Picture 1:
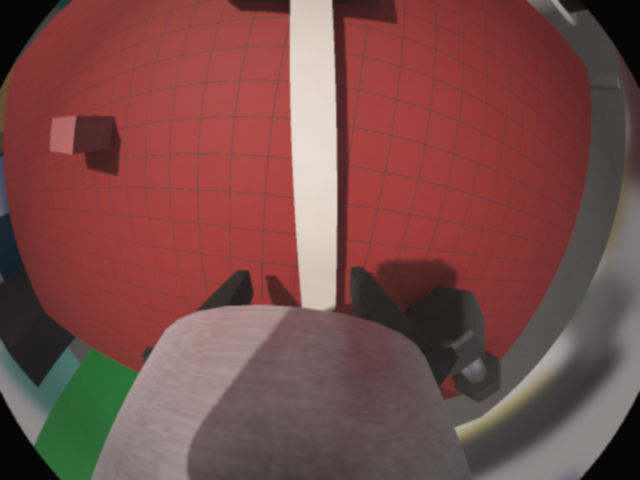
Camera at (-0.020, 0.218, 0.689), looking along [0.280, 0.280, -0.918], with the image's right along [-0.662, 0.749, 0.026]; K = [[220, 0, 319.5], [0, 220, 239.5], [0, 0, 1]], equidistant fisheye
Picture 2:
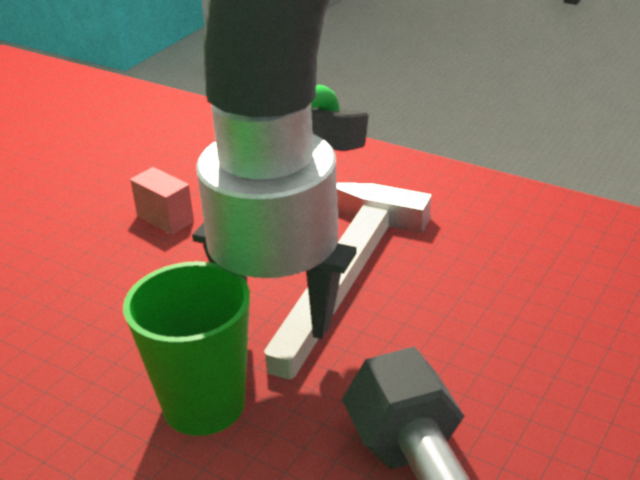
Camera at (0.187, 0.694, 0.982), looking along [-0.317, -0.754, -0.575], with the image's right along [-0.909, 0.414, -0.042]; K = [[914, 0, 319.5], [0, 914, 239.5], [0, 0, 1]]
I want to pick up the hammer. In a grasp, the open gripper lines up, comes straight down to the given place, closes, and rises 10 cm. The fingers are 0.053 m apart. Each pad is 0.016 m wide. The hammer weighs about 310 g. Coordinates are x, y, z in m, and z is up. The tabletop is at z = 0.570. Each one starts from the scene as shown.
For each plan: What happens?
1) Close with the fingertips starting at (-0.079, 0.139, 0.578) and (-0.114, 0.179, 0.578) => A finger hits the hammer on the way in.
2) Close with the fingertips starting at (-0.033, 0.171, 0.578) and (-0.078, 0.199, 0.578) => It's held firmly, and lifts cleanly.
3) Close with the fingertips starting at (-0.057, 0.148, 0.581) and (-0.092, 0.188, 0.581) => It's held firmly, and lifts cleanly.
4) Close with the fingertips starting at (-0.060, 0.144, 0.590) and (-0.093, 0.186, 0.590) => The fingers miss it, and close on air.
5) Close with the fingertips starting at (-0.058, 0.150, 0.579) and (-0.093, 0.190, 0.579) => It's held firmly, and lifts cleanly.
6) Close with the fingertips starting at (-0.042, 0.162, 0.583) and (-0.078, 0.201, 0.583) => It's held firmly, and lifts cleanly.
